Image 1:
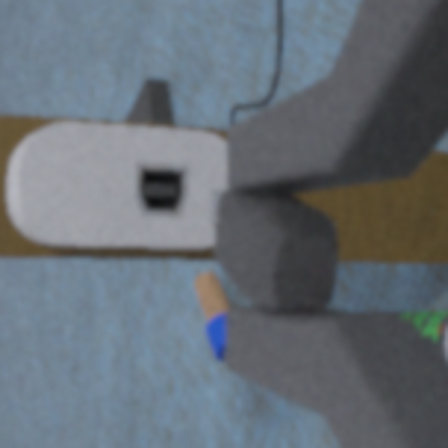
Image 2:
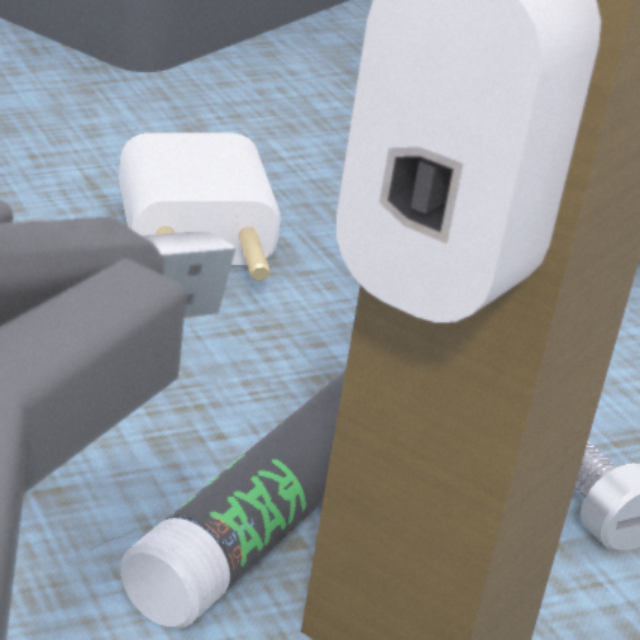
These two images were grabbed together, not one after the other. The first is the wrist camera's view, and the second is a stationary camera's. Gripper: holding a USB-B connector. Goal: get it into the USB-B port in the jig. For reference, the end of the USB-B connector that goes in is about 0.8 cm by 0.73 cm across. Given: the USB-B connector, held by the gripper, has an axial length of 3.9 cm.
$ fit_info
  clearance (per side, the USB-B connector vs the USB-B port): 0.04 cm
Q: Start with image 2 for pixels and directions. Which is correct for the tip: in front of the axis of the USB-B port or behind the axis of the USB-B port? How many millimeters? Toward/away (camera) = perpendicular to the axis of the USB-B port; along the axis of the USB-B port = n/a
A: behind, 3.8 mm

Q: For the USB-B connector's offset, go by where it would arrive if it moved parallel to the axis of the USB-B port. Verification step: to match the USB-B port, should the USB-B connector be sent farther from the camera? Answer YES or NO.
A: NO

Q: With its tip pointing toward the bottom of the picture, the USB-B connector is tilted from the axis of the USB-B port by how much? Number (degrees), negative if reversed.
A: 17

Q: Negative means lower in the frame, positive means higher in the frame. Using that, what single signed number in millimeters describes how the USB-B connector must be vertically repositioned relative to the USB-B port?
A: -4.0 mm

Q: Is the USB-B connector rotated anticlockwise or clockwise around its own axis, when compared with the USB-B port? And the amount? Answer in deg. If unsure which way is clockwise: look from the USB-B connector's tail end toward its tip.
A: 0°
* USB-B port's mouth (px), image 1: [161, 190]
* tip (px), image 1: [234, 214]
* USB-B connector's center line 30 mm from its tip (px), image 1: [284, 255]
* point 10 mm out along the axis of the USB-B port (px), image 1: [180, 187]
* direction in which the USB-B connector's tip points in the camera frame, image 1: [-0.12, -0.21, 0.97]
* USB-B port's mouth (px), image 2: [419, 189]
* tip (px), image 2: [207, 267]
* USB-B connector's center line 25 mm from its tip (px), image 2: [29, 284]
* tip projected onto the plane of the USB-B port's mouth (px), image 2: [381, 173]
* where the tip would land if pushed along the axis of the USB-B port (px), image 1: [160, 218]
